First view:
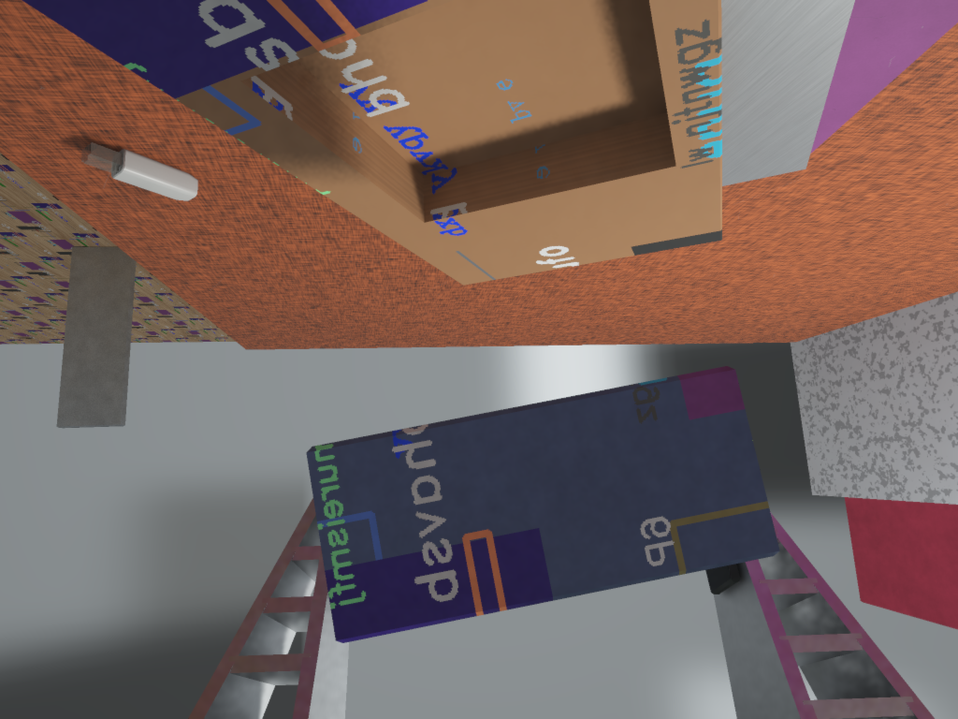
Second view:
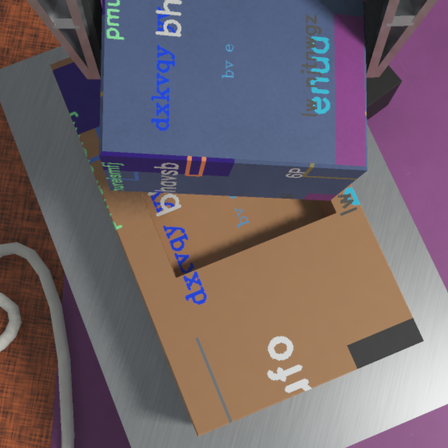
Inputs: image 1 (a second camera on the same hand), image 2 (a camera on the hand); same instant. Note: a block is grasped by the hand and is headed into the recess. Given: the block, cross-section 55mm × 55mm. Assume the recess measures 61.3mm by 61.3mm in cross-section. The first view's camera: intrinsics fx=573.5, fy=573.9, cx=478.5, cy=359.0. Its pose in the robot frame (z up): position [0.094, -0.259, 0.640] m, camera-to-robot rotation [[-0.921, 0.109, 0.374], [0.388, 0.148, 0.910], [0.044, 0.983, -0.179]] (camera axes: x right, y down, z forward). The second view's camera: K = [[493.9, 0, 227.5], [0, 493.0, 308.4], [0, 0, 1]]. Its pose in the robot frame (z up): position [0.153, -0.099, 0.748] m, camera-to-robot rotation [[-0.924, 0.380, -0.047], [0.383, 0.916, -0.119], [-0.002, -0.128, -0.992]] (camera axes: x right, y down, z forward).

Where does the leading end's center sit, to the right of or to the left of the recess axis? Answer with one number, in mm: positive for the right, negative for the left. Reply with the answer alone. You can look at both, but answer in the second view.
1
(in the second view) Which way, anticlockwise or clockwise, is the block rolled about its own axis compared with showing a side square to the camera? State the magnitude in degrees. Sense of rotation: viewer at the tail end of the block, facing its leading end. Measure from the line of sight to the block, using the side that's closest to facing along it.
14.2° anticlockwise
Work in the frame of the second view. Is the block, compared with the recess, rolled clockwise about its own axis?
yes
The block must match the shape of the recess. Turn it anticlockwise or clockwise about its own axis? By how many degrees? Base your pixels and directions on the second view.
22.5° anticlockwise
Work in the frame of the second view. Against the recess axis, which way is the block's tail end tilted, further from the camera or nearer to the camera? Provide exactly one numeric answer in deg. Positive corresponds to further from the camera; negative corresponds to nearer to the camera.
-3.9
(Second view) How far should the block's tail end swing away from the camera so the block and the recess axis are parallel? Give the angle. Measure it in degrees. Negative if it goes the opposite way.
3.9
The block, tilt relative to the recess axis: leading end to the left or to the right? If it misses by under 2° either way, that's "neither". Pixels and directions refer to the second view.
left
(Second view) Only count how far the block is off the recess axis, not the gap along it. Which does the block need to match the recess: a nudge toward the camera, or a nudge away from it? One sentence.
It needs a nudge away from the camera.
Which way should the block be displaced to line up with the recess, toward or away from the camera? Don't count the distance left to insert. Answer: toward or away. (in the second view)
away
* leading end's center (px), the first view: (509, 411)
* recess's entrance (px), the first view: (491, 130)
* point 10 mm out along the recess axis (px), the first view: (494, 179)
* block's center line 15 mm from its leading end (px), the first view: (526, 498)
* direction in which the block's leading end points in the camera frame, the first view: [-0.19, -0.98, 0.11]
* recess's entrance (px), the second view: (223, 168)
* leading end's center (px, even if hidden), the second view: (223, 89)
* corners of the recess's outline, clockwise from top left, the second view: (113, 124), (268, 64), (336, 212), (175, 278)
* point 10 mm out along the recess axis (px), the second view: (223, 156)
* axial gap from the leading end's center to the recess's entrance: 52 mm
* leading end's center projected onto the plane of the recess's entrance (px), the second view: (225, 172)
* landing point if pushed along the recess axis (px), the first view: (494, 135)
